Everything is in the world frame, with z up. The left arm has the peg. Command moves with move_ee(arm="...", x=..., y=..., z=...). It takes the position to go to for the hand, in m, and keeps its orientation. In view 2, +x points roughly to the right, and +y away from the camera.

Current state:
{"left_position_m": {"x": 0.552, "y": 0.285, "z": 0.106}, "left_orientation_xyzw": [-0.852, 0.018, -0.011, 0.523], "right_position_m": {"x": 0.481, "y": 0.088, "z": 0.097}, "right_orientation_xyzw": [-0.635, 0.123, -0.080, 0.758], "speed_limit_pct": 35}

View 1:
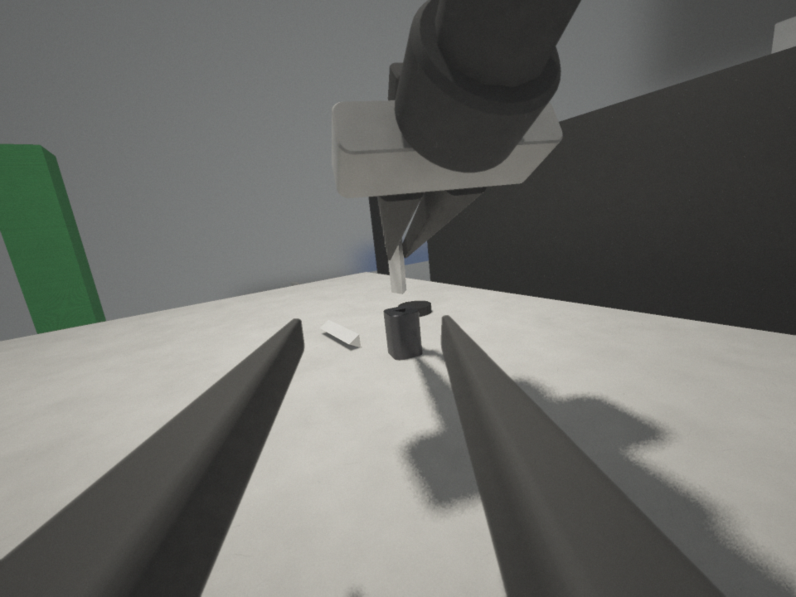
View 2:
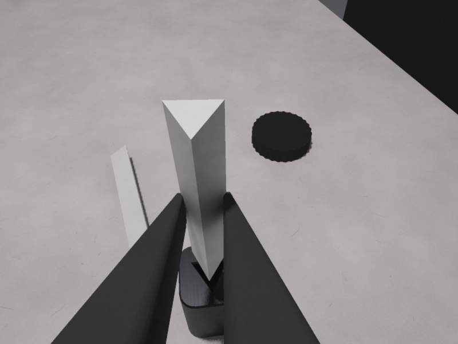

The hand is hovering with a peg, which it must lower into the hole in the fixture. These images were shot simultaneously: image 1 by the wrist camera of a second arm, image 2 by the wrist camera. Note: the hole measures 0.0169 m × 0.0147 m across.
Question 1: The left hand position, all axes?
{"x": 0.552, "y": 0.285, "z": 0.106}
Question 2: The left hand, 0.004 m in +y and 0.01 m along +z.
move_ee(arm="left", x=0.552, y=0.289, z=0.116)
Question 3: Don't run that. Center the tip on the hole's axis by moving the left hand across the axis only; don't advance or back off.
move_ee(arm="left", x=0.552, y=0.289, z=0.106)
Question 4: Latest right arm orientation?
[-0.635, 0.123, -0.080, 0.758]
